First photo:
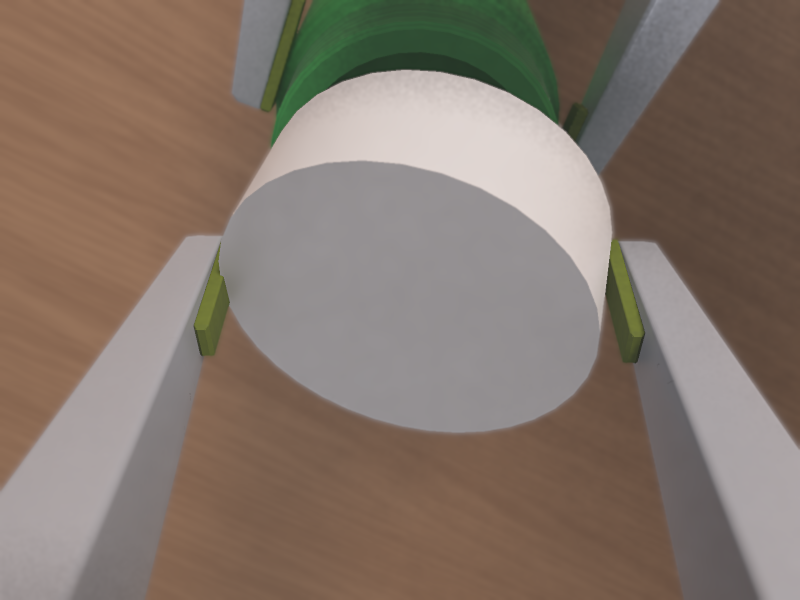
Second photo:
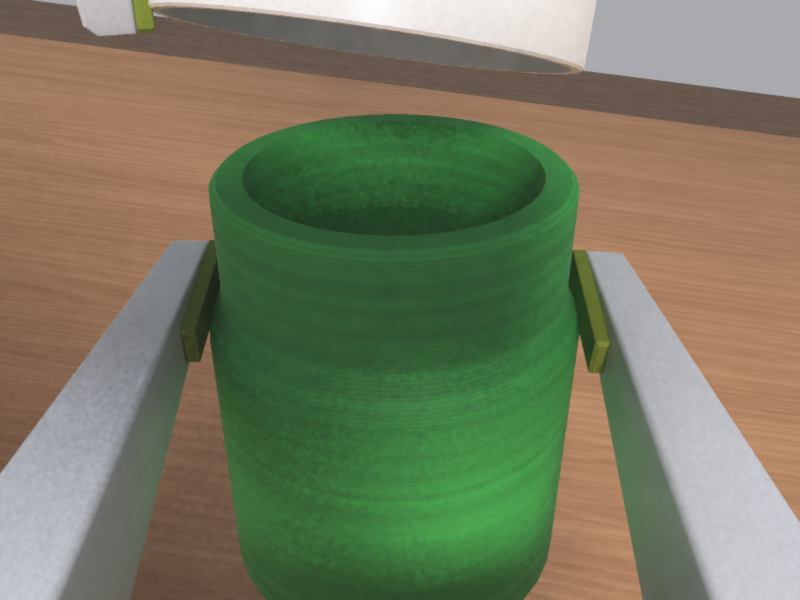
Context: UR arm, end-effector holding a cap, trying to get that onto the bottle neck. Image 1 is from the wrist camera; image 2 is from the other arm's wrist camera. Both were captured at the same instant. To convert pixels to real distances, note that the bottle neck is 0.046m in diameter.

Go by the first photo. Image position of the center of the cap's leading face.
(433, 224)

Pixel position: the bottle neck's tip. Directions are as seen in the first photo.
(415, 172)

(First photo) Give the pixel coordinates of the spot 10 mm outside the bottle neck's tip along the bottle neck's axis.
(414, 201)

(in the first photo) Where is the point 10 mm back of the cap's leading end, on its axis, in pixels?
(417, 273)

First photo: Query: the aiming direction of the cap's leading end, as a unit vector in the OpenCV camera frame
[0.25, -0.72, 0.65]

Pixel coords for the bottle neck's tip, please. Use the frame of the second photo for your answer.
(394, 169)

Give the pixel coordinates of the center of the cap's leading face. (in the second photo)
(369, 44)

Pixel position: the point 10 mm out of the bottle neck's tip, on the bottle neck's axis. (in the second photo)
(393, 90)

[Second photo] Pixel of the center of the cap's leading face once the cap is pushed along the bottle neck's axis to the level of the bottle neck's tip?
(371, 170)

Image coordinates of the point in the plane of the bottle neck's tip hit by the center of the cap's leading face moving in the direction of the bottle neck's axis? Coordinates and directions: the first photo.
(433, 176)

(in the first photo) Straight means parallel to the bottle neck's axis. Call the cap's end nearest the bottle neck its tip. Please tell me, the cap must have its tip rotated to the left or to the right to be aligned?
To the left.

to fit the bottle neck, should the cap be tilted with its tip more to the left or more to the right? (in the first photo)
left

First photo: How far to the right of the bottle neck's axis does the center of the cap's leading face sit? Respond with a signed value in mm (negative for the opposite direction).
2.7

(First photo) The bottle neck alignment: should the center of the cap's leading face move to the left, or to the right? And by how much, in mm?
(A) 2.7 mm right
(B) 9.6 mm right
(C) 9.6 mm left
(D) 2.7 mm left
D

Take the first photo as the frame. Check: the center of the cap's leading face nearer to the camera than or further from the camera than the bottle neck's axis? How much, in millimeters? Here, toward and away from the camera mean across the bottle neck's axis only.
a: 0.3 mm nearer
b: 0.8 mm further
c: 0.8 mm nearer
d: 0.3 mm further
b

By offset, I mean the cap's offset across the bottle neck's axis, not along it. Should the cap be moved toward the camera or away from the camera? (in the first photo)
toward the camera

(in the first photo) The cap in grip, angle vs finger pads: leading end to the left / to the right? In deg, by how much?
13 deg right

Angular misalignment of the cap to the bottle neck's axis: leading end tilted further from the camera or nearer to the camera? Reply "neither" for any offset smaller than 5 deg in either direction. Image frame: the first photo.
Nearer

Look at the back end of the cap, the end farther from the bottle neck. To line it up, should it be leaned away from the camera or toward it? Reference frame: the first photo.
Toward it
